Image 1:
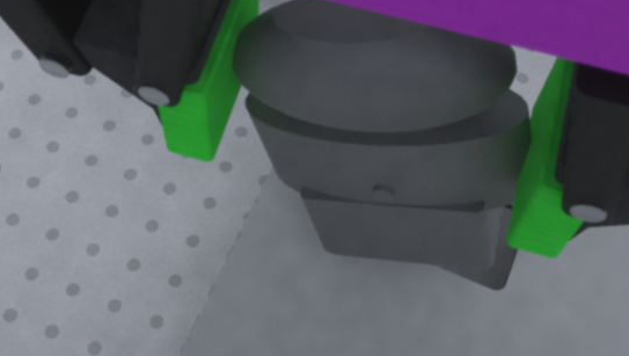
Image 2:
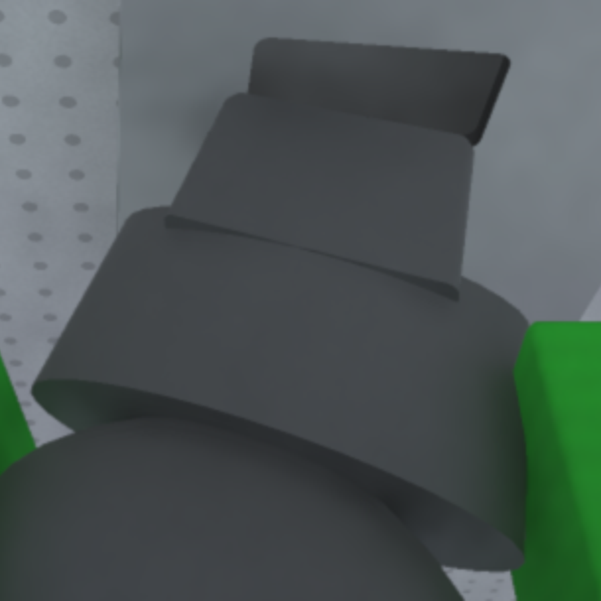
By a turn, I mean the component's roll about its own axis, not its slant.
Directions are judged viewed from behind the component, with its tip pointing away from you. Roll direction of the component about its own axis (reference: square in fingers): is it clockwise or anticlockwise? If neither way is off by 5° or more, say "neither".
neither

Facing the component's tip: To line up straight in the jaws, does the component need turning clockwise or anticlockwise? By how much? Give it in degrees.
anticlockwise, 2°
